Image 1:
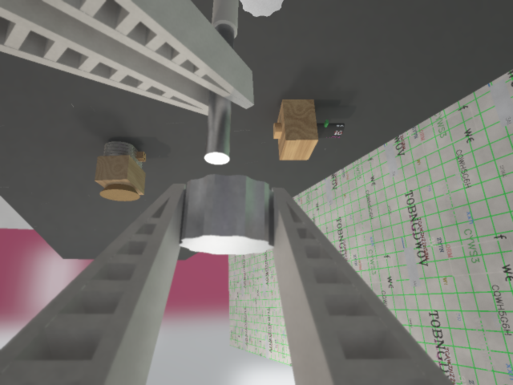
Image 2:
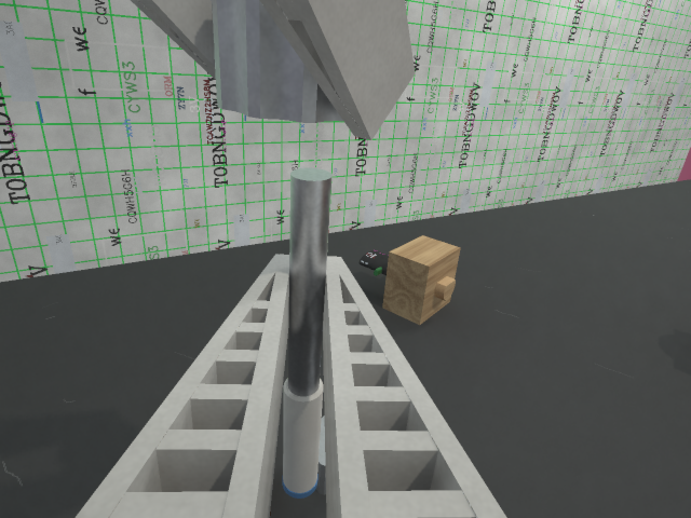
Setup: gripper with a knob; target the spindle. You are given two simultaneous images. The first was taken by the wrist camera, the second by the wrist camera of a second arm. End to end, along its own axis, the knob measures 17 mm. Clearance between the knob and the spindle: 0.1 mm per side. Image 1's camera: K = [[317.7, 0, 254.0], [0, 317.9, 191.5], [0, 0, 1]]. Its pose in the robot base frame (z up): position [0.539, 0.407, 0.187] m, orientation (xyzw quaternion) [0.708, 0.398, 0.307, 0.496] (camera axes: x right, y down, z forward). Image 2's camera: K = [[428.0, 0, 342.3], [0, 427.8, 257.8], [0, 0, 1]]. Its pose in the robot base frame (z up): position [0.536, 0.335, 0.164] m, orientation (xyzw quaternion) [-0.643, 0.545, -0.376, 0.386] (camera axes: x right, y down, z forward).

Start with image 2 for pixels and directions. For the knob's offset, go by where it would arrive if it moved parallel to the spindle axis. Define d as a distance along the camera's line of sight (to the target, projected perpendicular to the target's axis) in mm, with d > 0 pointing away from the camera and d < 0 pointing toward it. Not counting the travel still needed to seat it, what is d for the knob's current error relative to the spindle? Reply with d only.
2.7

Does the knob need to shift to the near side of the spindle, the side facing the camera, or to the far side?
near
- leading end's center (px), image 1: (229, 192)
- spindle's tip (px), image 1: (217, 158)
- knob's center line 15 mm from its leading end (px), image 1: (226, 239)
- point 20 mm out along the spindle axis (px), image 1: (213, 217)
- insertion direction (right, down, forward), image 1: [0.01, -0.93, 0.37]
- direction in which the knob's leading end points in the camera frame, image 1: [0.02, -0.93, 0.36]
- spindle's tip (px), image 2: (311, 174)
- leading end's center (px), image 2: (293, 106)
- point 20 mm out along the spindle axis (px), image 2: (315, 60)
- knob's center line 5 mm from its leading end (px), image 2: (294, 77)
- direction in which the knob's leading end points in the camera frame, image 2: [-0.08, 0.87, 0.48]
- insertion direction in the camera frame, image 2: [-0.07, 0.87, 0.48]
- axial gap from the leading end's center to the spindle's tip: 11.9 mm
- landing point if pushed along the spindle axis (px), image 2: (292, 169)
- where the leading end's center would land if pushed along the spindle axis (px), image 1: (230, 158)
